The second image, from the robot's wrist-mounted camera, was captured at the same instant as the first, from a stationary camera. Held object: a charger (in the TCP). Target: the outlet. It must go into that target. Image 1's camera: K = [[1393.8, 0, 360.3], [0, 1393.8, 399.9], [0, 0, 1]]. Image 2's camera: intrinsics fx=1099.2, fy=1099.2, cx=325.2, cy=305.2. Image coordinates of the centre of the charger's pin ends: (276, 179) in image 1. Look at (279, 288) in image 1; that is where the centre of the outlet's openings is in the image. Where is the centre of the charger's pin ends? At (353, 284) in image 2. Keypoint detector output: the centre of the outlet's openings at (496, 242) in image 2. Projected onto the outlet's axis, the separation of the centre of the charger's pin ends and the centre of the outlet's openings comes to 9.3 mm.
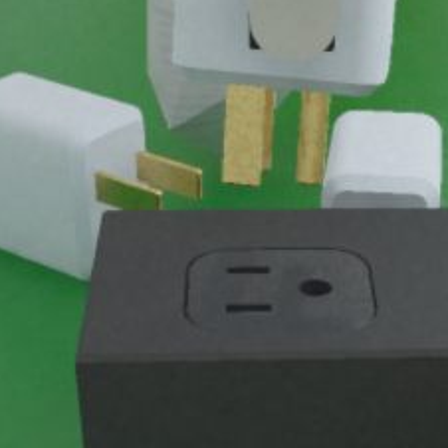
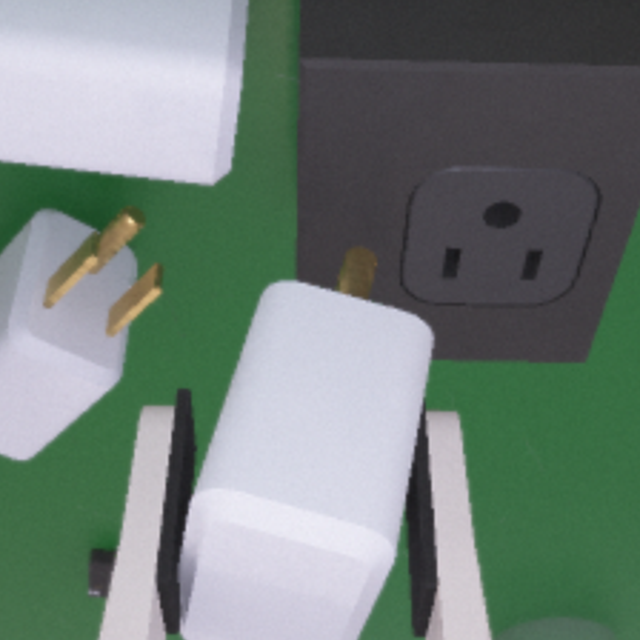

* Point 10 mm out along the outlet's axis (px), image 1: (279, 233)
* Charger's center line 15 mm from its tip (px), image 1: (281, 92)
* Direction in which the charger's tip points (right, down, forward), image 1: [-0.09, 0.93, 0.37]
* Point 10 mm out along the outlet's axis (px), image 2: (502, 291)
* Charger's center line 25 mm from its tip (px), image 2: (319, 413)
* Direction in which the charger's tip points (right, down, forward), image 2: [0.20, -0.70, 0.69]
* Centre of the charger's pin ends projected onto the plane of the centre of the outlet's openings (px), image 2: (352, 239)
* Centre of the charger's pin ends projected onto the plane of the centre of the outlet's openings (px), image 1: (276, 227)

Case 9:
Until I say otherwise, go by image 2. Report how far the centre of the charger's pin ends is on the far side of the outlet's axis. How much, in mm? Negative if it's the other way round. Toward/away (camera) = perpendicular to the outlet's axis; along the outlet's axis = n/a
-3.3

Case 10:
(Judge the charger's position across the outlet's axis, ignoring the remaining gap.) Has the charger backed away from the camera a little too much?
No

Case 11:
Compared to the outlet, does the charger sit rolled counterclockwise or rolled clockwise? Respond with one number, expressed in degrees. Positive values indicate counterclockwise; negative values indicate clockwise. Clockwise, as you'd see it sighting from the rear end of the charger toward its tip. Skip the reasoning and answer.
-9.0

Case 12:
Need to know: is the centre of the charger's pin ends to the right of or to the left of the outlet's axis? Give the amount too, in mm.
22.0 mm left

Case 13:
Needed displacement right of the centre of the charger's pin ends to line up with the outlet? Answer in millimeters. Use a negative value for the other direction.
22.0

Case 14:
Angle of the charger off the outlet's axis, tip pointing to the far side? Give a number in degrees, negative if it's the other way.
6.0

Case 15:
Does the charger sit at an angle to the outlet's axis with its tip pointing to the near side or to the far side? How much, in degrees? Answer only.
6.0° to the far side

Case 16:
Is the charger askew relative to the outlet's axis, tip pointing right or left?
Right

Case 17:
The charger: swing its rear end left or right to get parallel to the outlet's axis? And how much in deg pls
10.6° right

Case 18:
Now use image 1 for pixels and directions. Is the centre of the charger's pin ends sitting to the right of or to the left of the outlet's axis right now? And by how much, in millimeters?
0.5 mm left

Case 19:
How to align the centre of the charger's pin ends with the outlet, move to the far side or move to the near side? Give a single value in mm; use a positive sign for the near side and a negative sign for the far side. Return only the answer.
22.2

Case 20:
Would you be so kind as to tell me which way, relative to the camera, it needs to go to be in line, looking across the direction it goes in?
Toward the camera

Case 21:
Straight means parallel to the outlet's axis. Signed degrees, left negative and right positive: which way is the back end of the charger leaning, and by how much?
+4.0°

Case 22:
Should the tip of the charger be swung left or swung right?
It should be swung right.

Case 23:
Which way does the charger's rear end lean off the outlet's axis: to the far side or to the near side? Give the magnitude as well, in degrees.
11.4° to the far side

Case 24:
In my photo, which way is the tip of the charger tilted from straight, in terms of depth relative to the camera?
Toward the camera
